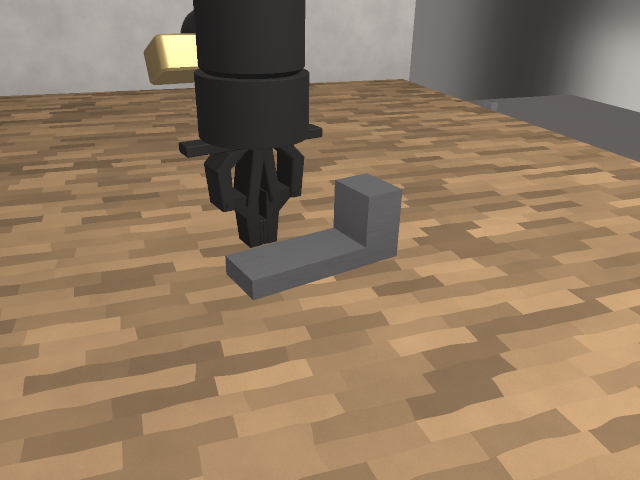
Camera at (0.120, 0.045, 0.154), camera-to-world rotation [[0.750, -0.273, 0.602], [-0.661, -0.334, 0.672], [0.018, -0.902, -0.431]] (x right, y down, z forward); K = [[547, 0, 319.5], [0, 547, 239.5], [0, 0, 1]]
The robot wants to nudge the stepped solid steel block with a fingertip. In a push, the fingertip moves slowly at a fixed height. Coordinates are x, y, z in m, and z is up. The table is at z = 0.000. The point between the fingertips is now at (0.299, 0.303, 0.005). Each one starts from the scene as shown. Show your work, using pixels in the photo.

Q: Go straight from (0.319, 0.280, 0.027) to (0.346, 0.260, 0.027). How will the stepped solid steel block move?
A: Center of mass: (335, 236)
Path: (306, 210) to (361, 209)
Looking along the push, its line passes 0.013 m left of the center of mass.
Pushing on the left turns it clockwise.
Answer: It slides, and turns clockwise by about 20° (seen from above).

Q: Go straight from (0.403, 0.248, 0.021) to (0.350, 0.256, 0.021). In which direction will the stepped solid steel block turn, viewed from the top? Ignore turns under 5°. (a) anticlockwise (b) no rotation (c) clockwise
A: Center of mass: (335, 236)
Path: (433, 202) to (369, 218)
The line of the push goes through the center of mass.
That leaves almost no lever to turn it.
Answer: b

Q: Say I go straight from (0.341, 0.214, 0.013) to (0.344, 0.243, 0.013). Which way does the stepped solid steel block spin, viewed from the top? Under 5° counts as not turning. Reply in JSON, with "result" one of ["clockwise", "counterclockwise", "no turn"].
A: Center of mass: (335, 236)
Path: (411, 259) to (377, 240)
Looking along the push, its line passes 0.020 m right of the center of mass.
Pushing on the right turns it counterclockwise.
Answer: {"result": "counterclockwise"}
